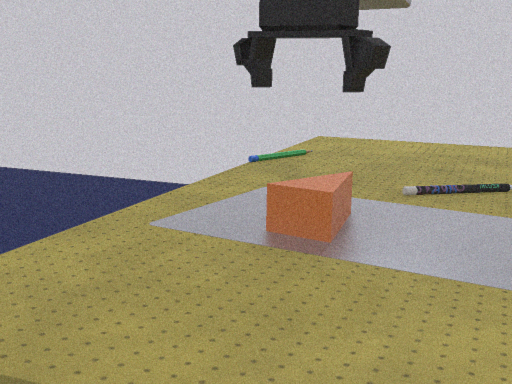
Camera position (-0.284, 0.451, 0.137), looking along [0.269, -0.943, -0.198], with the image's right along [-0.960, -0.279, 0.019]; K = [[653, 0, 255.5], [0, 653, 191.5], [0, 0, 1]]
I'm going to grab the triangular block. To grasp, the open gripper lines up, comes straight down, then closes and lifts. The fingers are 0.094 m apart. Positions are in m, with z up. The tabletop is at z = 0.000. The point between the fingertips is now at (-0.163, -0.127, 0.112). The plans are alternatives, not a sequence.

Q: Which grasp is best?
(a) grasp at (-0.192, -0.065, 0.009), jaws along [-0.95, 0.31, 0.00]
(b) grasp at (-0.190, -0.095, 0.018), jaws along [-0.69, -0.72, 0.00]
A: (a)

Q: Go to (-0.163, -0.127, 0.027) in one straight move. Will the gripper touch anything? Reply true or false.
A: true

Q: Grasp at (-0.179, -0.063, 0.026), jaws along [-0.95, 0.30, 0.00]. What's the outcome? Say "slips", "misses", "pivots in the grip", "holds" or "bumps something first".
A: holds

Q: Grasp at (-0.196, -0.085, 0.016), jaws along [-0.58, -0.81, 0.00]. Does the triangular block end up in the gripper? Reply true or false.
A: false

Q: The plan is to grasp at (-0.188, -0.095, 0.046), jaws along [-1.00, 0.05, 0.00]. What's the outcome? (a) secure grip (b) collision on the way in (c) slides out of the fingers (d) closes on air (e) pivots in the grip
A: d

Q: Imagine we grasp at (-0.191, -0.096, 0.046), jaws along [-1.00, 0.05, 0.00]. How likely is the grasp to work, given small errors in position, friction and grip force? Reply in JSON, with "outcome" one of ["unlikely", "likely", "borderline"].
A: {"outcome": "unlikely"}

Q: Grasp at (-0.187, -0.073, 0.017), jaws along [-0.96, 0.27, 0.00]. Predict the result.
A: It's held firmly, and lifts cleanly.

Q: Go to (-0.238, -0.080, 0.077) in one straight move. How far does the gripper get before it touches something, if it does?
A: All the way

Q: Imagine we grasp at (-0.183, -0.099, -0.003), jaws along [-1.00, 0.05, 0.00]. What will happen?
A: A finger hits the table on the way in.
